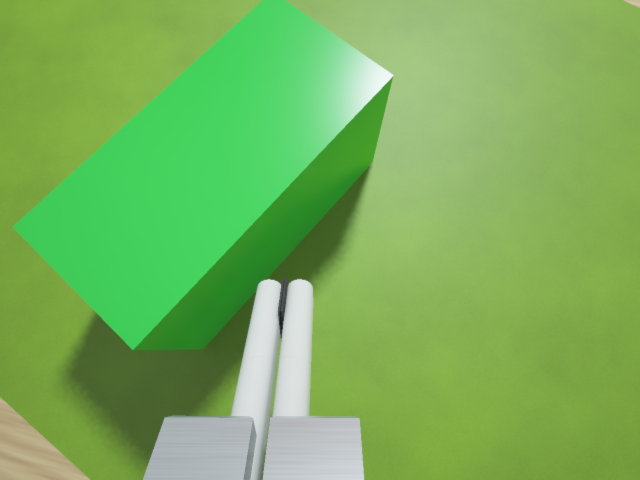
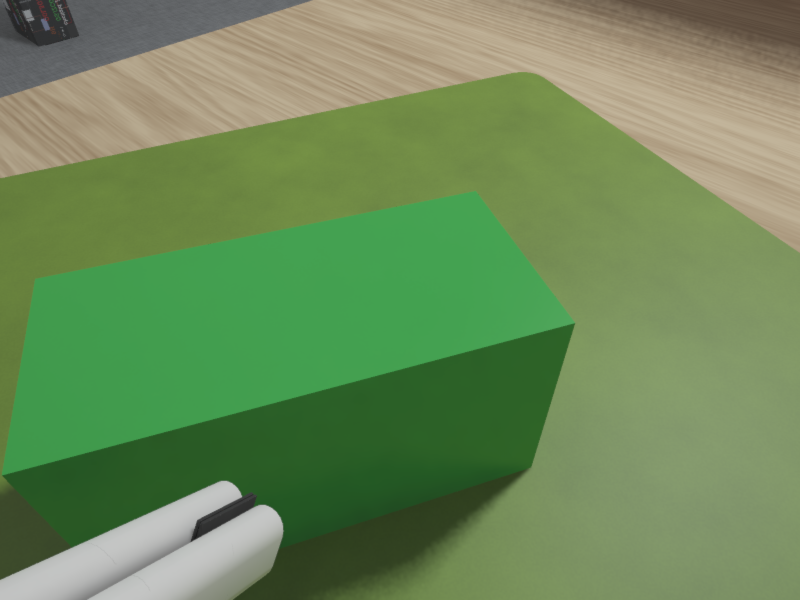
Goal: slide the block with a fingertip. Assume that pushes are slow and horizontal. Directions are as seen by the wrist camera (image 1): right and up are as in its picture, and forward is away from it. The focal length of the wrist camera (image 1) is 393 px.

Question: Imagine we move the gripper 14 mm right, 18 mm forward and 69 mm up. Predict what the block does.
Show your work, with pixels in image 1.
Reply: The push goes from [286, 293] to [327, 102].
In image 1, it goes mostly up.
The center of mass is at [234, 187]. Projected to the push's height, it's at [215, 153].
The push's line passes right of the center of mass.
Pushing up, right of the center of mass, turns it counterclockwise.
Answer: It slides, and turns counterclockwise by about 15° (seen from above).

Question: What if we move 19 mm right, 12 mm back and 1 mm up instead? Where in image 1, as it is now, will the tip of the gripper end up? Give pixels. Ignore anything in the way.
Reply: [347, 295]

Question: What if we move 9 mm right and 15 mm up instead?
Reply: [315, 249]

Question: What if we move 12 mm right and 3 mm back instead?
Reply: [323, 295]

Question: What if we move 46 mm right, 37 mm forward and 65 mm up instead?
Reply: [402, 126]
